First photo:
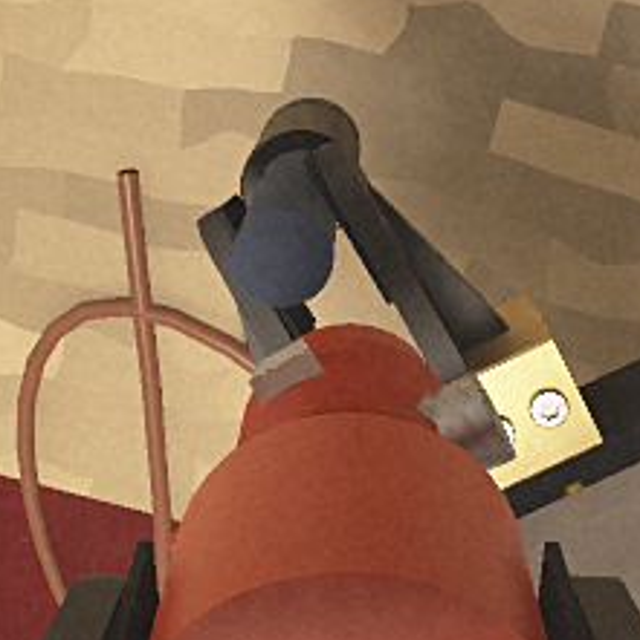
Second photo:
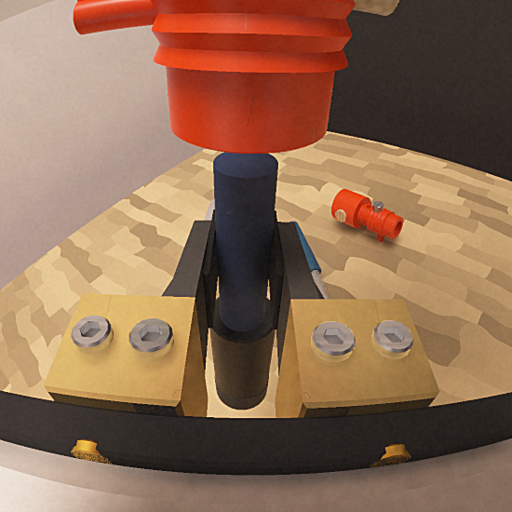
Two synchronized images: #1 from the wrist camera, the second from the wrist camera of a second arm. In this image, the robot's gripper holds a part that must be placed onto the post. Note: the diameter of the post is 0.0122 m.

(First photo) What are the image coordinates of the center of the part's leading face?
(349, 405)

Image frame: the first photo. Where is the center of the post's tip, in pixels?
(282, 259)

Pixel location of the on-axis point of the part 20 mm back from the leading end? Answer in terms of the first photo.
(349, 485)

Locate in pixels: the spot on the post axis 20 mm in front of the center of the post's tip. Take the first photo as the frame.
(270, 309)

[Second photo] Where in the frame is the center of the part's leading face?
(248, 122)

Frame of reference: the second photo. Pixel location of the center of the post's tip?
(245, 162)

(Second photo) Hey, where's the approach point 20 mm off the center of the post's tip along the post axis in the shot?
(248, 56)

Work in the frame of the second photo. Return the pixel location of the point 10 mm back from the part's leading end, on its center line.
(251, 46)

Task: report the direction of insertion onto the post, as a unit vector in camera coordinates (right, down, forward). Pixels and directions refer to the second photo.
[-0.03, 0.72, 0.70]

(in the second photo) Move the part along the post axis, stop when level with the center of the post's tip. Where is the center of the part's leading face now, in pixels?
(246, 209)

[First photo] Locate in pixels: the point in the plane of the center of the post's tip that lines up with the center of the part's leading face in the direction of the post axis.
(350, 362)

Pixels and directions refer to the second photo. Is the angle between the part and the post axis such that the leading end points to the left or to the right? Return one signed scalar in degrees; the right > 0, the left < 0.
0.0

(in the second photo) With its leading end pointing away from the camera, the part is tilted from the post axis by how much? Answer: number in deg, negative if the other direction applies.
0.0

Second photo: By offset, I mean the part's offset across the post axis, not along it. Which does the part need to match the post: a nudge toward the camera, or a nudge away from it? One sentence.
It needs a nudge away from the camera.
